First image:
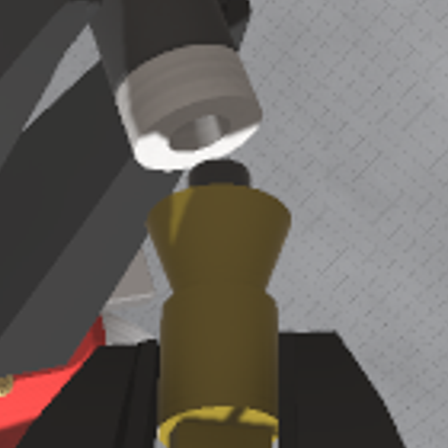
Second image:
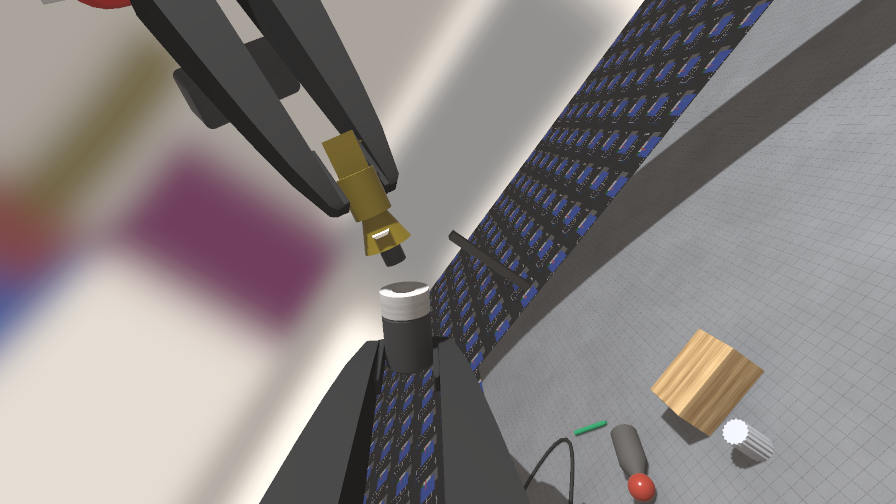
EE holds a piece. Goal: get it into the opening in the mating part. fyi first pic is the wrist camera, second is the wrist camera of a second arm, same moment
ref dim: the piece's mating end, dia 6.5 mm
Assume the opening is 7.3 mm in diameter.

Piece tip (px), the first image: (219, 174)
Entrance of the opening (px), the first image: (199, 134)
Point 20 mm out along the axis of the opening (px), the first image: (260, 295)
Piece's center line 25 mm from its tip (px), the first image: (219, 398)
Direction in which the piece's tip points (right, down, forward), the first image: [-0.09, -0.78, 0.62]
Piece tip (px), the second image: (396, 261)
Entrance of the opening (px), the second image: (404, 289)
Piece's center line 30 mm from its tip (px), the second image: (352, 167)
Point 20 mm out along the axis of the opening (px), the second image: (398, 222)
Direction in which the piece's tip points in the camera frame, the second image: [0.38, 0.88, 0.26]
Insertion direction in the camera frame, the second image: [0.06, 0.97, 0.24]
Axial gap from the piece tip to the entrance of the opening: 7 mm
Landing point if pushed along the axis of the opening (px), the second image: (398, 285)
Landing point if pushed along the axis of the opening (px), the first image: (197, 116)
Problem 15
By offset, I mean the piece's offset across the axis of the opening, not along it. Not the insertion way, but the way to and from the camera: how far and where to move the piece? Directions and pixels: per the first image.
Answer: 4 mm farther from the camera
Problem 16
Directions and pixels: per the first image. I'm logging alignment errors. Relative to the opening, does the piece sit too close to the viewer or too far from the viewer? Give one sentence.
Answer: It sits too close to the viewer.
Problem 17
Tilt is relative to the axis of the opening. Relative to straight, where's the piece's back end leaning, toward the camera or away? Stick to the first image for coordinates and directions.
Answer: It's leaning toward the camera.
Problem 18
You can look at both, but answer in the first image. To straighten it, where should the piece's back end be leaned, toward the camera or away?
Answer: It should be leaned away from the camera.
